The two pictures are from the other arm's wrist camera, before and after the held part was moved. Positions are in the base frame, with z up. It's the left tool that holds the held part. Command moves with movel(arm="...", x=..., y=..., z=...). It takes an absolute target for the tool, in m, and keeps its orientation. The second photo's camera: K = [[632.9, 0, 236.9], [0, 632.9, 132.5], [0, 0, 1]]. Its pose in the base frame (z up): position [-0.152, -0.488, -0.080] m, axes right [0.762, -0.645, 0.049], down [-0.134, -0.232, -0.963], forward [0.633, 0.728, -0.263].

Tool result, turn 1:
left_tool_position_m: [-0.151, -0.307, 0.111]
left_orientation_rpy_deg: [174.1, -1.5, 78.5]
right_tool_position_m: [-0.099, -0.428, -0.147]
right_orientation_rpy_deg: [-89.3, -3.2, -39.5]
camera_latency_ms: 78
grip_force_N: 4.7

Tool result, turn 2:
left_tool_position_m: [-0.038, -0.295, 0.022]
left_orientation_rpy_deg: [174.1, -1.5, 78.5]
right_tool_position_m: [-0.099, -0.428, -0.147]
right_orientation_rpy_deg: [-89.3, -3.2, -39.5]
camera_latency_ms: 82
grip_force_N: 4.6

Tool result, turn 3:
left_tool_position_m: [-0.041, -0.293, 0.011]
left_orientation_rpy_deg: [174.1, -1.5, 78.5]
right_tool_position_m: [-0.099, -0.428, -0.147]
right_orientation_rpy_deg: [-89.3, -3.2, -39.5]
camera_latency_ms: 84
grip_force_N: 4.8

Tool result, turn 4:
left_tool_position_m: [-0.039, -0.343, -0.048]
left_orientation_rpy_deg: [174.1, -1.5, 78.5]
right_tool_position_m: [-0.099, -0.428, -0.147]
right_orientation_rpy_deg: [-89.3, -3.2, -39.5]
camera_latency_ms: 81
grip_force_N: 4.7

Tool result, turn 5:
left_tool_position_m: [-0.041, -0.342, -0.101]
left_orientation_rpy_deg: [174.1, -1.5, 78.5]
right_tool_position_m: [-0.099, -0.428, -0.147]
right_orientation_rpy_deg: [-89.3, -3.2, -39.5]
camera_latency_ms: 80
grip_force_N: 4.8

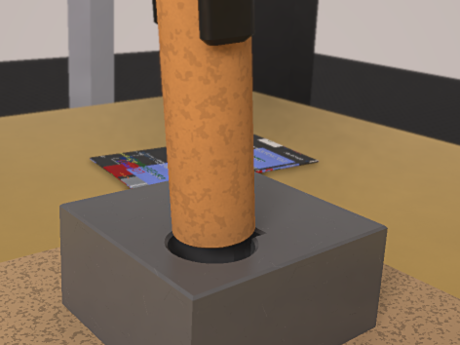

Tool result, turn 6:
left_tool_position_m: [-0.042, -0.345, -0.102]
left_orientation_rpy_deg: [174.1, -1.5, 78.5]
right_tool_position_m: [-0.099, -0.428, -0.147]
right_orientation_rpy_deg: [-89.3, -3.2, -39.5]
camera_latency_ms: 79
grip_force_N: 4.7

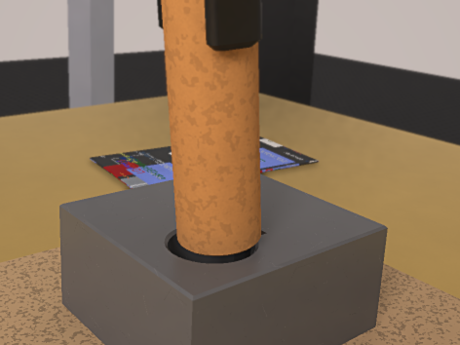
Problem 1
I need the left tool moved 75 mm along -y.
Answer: movel(arm="left", x=-0.042, y=-0.420, z=-0.102)

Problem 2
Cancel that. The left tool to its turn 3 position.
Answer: movel(arm="left", x=-0.041, y=-0.293, z=0.011)
